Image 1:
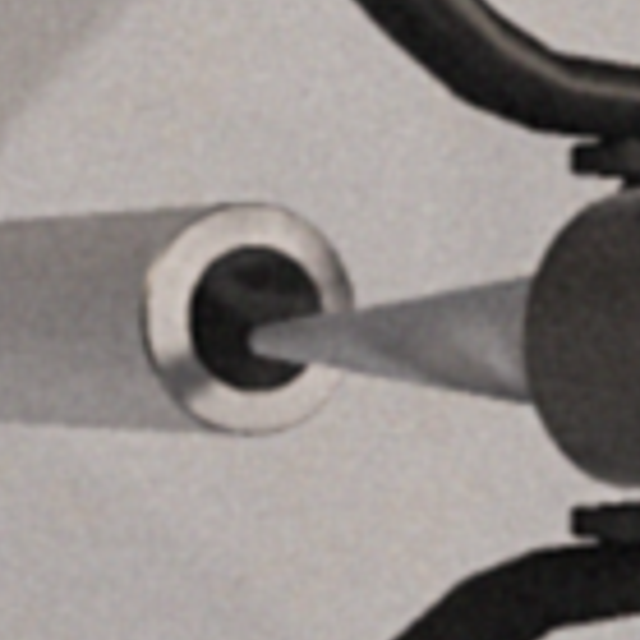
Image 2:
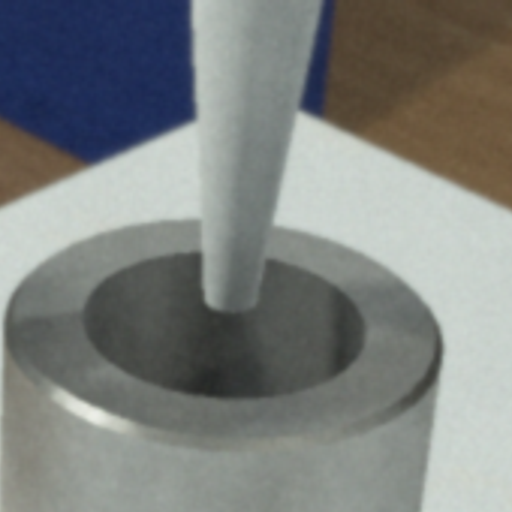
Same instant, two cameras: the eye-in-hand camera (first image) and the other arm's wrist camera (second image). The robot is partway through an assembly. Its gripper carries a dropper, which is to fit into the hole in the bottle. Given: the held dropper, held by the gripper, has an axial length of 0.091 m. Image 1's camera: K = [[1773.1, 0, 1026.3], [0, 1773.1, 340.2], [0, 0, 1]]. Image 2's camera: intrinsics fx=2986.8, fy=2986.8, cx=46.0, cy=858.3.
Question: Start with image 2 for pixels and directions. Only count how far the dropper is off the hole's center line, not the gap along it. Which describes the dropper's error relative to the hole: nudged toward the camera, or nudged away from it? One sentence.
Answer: It's nudged away from the camera.
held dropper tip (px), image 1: [262, 340]
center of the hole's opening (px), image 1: [257, 319]
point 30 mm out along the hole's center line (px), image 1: [503, 316]
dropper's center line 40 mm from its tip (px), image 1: [606, 340]
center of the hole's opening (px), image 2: [224, 322]
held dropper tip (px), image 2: [230, 299]
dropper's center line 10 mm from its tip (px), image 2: [249, 85]
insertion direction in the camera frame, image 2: [-0.04, 0.76, 0.65]
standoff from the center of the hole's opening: 0 mm
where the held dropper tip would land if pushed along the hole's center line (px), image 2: [230, 302]
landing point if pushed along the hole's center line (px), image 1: [261, 340]
